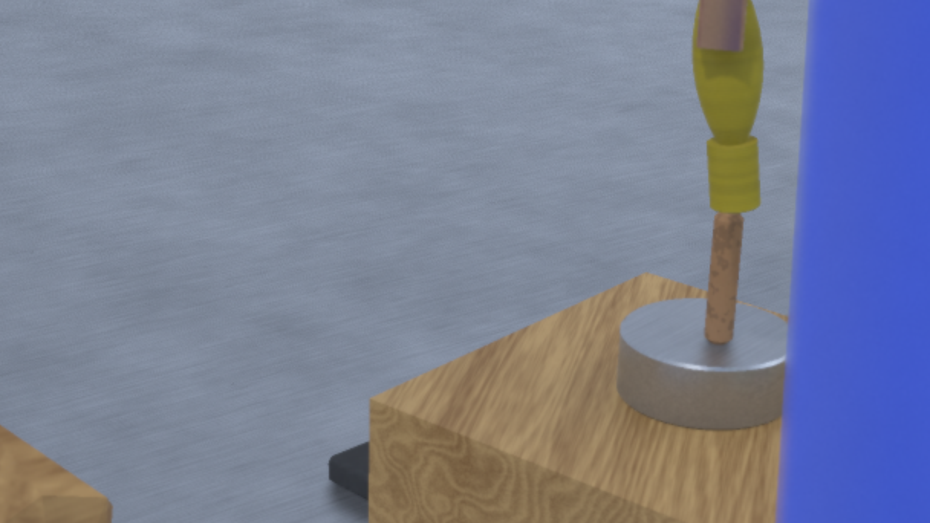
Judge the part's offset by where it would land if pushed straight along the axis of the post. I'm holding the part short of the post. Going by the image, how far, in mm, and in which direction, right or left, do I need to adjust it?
1.3 mm, left

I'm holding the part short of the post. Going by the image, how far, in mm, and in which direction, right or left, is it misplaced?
1.3 mm, right

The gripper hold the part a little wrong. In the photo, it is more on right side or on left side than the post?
Right side

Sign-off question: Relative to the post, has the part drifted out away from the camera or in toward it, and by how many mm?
In toward the camera, 26.8 mm

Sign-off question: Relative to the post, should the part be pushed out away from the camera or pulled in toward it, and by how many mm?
Out away from the camera, 26.8 mm

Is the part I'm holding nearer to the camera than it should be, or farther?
It's nearer than it should be.

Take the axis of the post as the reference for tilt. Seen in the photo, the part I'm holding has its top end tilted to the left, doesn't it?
Yes

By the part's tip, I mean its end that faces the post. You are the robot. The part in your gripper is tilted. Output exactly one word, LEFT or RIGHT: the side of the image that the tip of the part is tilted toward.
RIGHT
